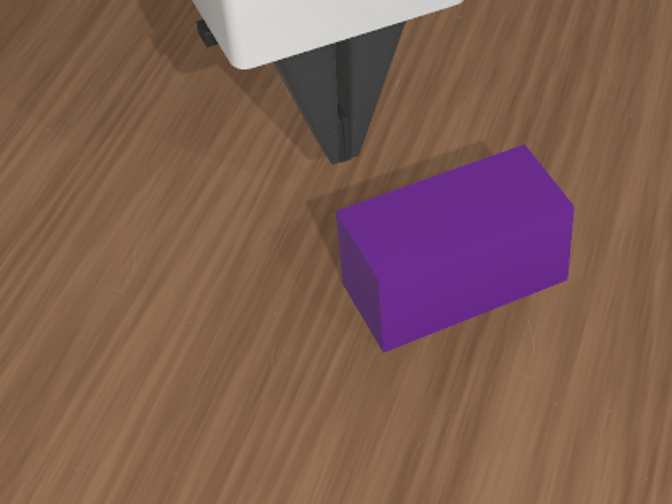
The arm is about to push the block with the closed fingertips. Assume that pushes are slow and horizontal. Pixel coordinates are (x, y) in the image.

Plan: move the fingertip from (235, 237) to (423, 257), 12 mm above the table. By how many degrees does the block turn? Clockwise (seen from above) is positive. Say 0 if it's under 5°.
-19
